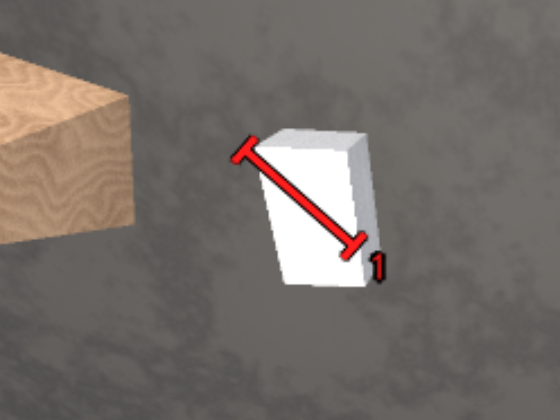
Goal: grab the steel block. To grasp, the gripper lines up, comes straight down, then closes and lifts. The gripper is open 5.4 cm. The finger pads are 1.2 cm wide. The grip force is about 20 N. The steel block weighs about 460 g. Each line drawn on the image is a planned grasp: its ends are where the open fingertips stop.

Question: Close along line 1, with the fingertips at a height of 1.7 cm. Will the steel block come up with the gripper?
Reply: No.
